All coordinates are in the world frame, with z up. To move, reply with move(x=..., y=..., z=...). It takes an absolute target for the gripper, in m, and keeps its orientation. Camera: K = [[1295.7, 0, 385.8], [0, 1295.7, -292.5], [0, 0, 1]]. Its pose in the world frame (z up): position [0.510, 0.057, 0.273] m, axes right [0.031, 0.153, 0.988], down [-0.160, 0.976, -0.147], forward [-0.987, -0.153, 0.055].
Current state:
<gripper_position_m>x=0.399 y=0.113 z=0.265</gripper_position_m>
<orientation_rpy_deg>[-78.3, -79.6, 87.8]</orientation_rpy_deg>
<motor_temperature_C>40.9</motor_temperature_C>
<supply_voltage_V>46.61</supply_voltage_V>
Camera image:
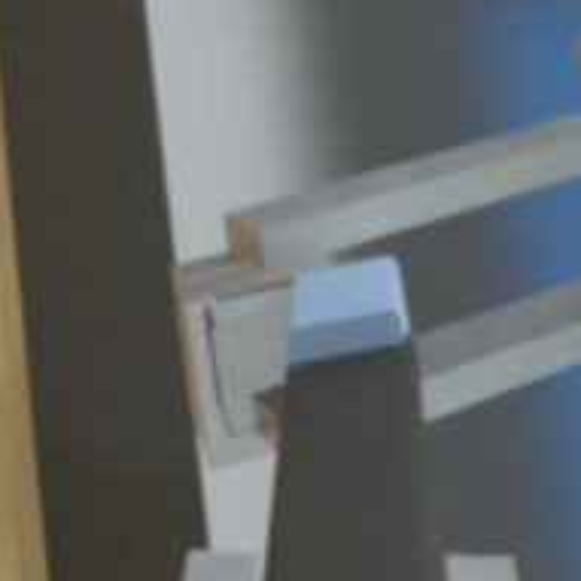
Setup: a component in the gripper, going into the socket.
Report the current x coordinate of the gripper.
0.399 m

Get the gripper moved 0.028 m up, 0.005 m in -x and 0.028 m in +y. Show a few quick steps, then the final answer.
Now at x=0.399 y=0.113 z=0.265
Move by x=-0.005 y=0.028 z=0.028
x: 0.399 - 0.005 = 0.394
y: 0.113 + 0.028 = 0.141
z: 0.265 + 0.028 = 0.293
Final answer: move(x=0.394, y=0.141, z=0.293)
